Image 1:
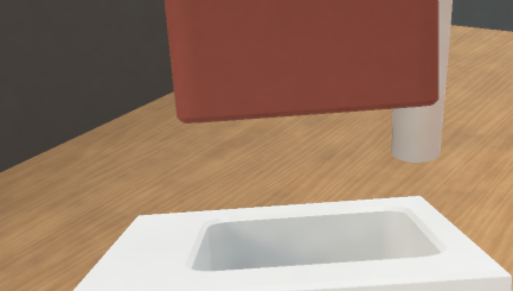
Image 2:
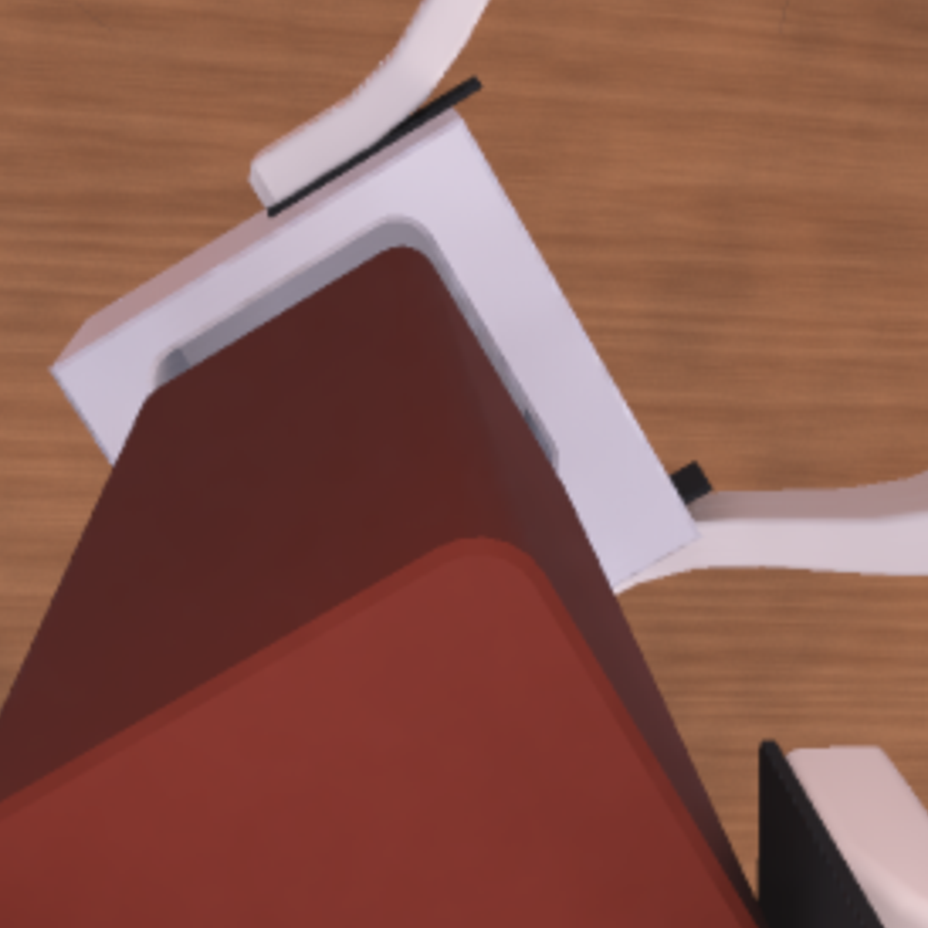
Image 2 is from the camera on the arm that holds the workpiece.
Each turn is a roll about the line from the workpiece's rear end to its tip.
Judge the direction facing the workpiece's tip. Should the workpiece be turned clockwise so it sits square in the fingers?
No
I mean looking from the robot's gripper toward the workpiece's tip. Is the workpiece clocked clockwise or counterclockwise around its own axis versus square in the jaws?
Counterclockwise
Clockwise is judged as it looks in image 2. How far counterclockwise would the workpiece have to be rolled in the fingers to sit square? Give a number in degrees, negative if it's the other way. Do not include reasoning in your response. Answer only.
-29
